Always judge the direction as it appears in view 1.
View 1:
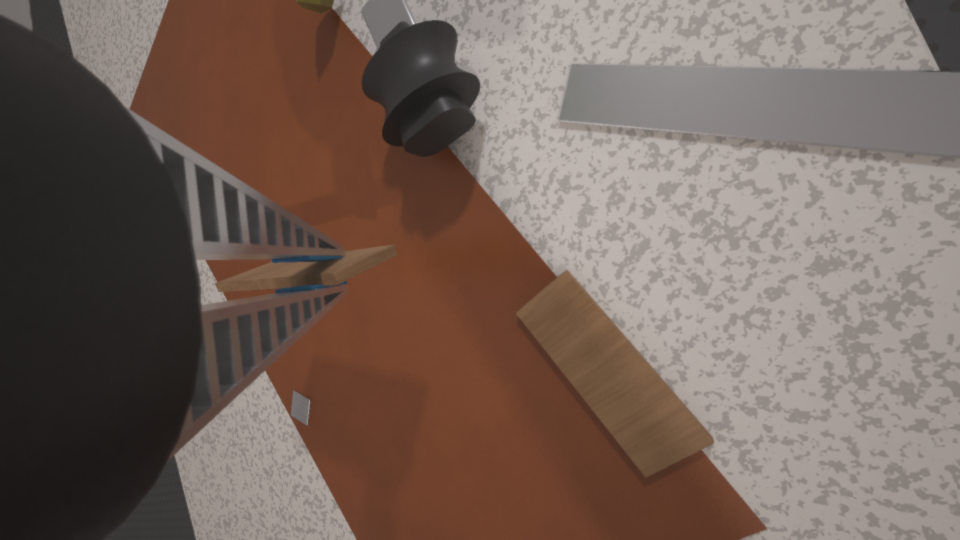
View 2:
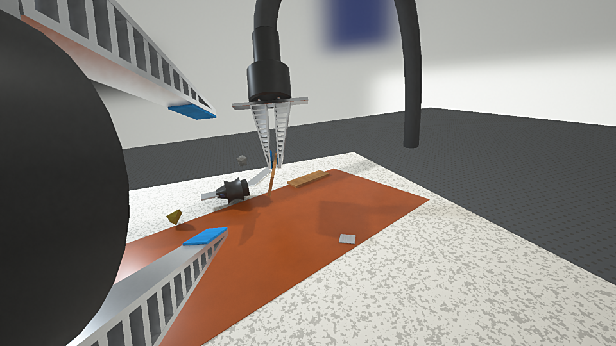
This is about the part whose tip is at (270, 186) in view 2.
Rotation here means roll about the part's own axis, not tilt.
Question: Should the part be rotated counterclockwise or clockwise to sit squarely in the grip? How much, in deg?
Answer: 16.6 deg clockwise
